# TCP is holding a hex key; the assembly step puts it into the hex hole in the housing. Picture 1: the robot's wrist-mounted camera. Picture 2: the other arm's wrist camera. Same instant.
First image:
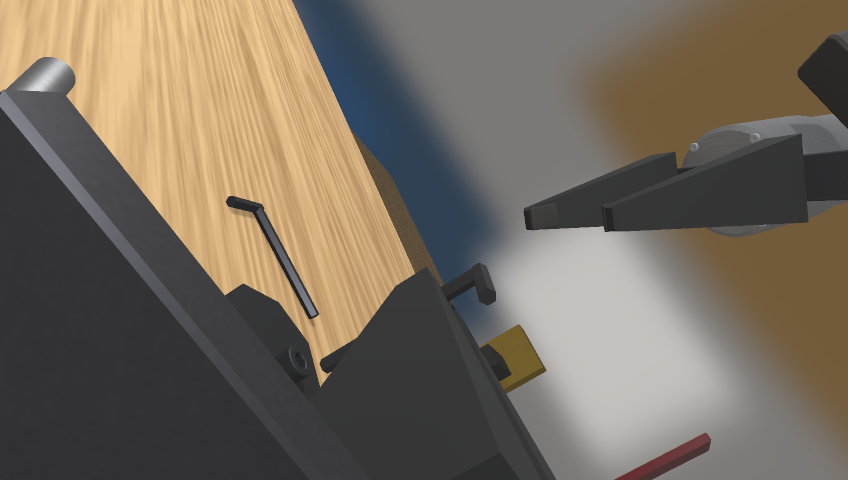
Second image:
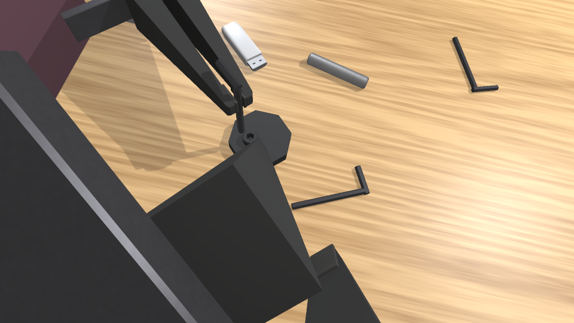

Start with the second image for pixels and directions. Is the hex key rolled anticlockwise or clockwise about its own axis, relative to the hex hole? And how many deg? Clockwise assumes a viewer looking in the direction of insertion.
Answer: Hard to tell from this view: probably between 26° clockwise and 3° anticlockwise. A closer look or another angle would help.
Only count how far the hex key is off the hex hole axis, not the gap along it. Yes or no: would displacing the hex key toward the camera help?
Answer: Yes
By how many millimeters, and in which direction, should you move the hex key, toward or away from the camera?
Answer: 1.4 mm toward the camera
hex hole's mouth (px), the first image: [301, 360]
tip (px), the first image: [323, 367]
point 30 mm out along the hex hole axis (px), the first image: [379, 311]
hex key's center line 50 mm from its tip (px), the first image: [462, 283]
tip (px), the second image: [241, 130]
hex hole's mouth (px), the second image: [250, 136]
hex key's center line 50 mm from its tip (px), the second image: [237, 90]
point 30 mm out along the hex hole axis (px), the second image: [248, 115]
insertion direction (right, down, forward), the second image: [-0.06, 0.41, 0.91]
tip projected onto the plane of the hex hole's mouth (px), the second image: [241, 135]
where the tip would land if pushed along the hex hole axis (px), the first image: [306, 377]
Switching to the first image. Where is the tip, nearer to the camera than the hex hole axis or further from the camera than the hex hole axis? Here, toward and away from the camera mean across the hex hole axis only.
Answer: nearer
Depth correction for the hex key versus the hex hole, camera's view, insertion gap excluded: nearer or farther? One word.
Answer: farther
